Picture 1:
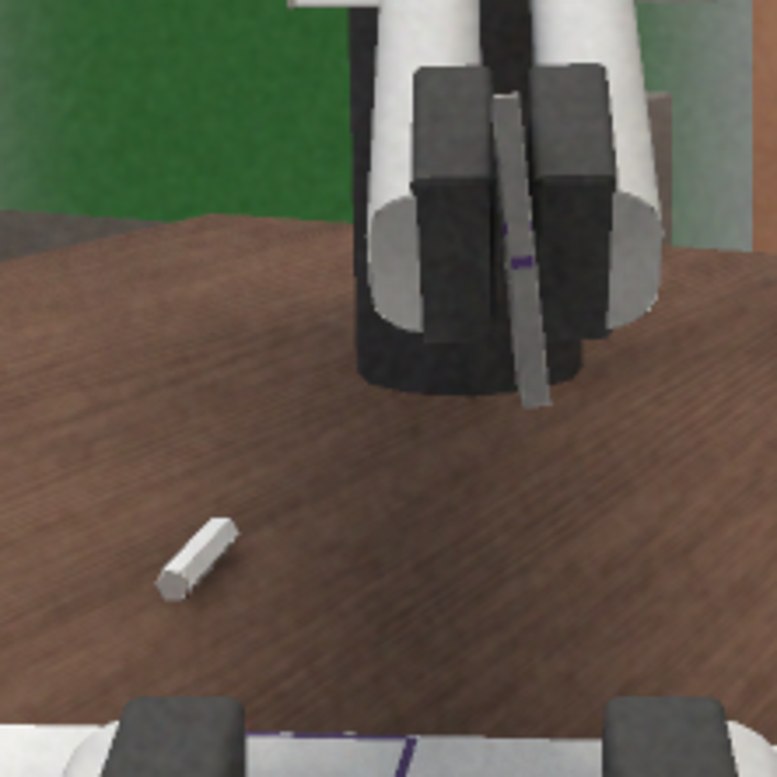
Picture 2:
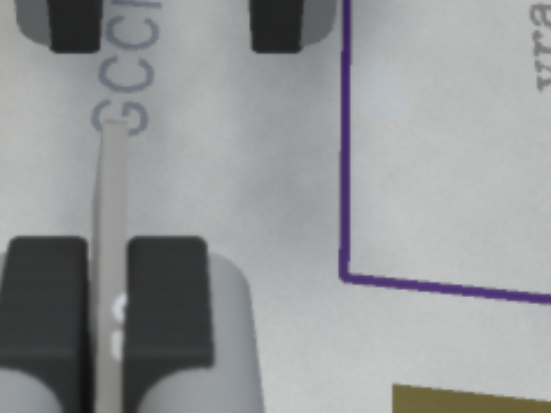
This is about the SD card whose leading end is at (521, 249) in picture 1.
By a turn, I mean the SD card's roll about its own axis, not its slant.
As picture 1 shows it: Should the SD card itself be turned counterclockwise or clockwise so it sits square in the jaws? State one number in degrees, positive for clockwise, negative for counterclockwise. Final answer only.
4.7
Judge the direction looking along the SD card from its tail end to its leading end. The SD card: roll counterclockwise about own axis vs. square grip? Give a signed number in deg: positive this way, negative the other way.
-4.7
